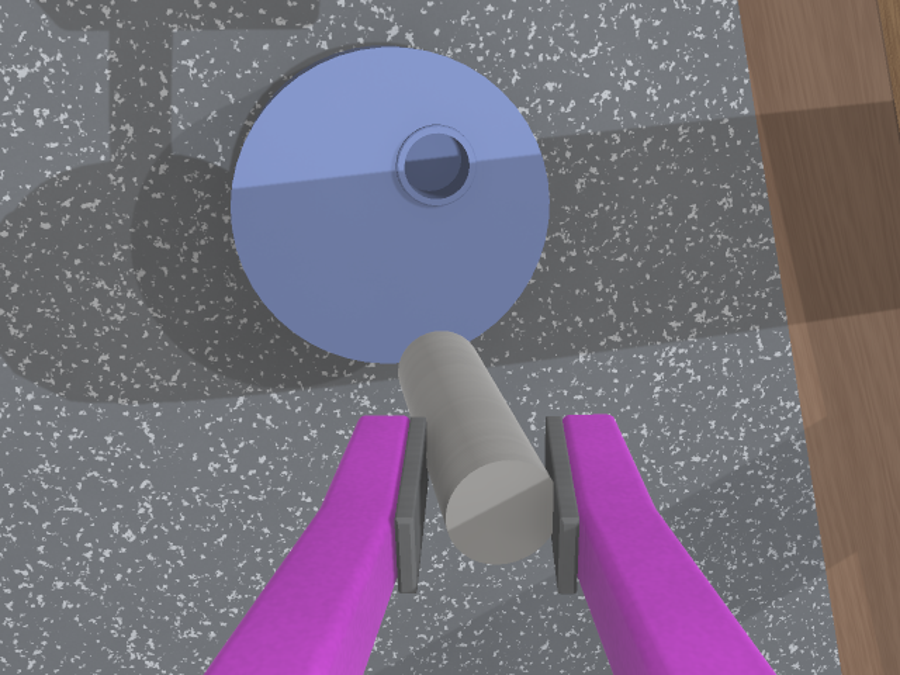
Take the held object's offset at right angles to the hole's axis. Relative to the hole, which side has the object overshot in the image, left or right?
Left

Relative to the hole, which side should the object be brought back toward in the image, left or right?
Right

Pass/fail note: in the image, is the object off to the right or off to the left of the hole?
Off to the left

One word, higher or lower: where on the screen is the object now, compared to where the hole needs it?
lower
